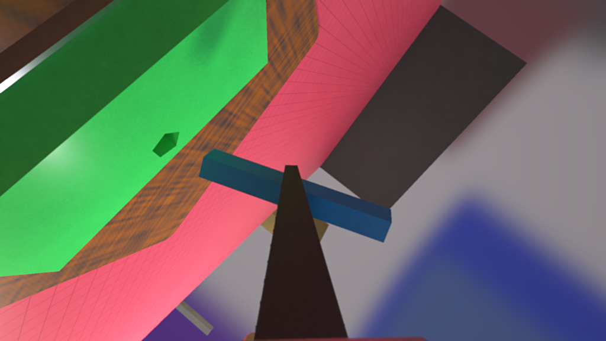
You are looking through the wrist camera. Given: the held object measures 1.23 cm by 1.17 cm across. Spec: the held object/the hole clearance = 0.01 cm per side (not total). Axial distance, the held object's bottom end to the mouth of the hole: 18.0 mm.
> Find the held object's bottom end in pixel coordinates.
[207, 164]
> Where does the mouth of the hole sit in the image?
[166, 143]
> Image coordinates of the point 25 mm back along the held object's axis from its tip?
[271, 186]
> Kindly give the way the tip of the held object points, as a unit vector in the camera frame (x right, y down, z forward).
[-0.94, -0.32, 0.08]
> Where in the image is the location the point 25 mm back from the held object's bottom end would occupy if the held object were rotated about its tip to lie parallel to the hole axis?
[260, 206]
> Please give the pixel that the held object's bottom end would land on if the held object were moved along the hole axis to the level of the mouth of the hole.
[171, 135]
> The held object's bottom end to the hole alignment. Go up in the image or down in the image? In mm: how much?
4 mm down
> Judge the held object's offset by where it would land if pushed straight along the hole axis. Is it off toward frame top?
Yes
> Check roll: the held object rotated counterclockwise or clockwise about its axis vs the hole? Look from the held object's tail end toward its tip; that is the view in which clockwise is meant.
Counterclockwise
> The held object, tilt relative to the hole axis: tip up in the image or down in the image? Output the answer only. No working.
Down
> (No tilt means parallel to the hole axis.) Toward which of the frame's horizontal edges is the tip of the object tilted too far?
Toward the bottom edge
